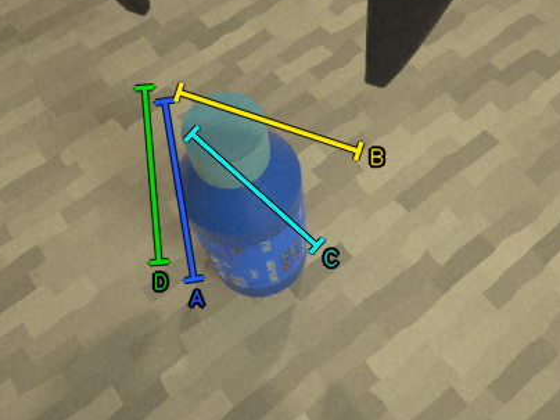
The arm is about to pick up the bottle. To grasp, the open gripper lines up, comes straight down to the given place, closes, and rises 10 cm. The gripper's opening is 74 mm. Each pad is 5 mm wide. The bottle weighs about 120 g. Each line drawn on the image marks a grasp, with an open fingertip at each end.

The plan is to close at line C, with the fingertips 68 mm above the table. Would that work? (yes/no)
yes
